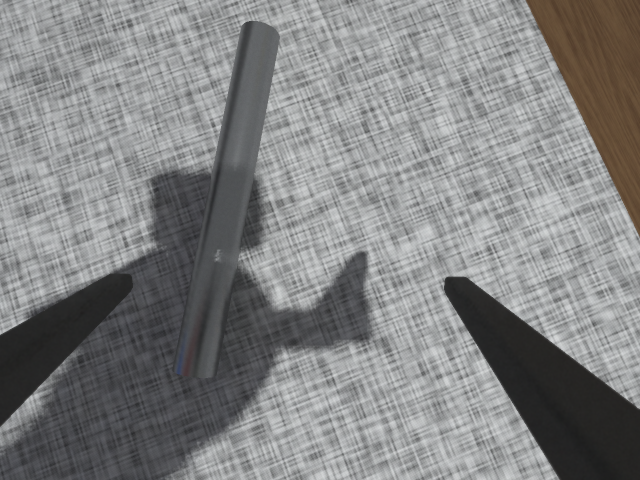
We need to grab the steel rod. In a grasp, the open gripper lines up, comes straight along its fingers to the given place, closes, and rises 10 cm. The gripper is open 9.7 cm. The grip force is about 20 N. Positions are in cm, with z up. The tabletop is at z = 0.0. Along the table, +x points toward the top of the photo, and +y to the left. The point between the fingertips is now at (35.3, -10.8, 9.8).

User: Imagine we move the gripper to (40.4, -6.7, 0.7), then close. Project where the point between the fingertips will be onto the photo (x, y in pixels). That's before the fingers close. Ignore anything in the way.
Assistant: (226, 193)

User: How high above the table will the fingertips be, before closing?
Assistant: 0.7 cm

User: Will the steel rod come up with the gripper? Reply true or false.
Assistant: true

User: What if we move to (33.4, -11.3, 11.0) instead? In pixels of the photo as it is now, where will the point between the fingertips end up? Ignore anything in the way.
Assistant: (303, 349)

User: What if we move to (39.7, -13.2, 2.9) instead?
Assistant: (350, 196)

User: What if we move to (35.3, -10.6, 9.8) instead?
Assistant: (283, 282)

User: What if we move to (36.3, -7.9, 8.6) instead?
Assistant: (208, 254)

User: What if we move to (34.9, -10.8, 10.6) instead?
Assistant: (287, 297)

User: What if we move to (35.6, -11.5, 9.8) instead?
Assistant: (312, 274)

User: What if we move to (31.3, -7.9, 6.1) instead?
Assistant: (219, 389)

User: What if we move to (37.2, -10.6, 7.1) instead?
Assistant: (289, 234)
